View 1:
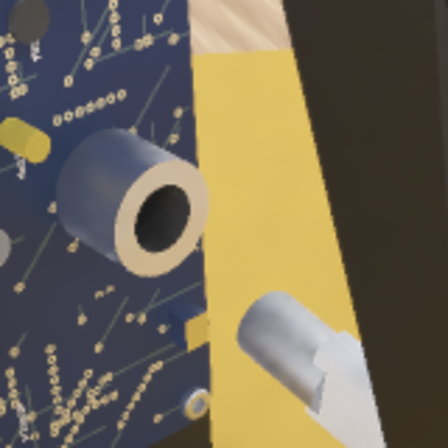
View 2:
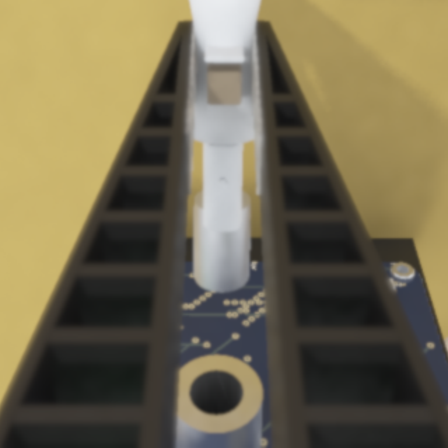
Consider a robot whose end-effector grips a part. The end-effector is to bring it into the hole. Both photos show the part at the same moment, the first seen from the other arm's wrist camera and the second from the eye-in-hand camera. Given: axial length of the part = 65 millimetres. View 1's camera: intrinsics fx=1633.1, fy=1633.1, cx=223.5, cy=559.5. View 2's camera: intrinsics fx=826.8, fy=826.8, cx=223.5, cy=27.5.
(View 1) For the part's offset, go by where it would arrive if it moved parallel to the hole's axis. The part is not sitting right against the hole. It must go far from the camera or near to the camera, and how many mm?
Near to the camera, by 4.5 mm.

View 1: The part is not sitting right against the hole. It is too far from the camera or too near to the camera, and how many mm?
Too far from the camera, by 4.5 mm.

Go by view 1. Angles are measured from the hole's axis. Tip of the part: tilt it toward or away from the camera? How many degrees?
Away, 7°

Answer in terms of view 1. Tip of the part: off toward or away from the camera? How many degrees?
Toward, 7°

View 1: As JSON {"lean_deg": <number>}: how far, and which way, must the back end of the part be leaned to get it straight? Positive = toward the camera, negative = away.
{"lean_deg": 7}

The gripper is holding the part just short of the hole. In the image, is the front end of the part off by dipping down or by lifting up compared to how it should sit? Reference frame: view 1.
up

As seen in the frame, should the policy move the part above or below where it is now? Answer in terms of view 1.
Above

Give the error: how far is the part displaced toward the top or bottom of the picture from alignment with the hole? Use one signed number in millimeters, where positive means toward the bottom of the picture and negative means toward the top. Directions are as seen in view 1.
+6.2 mm
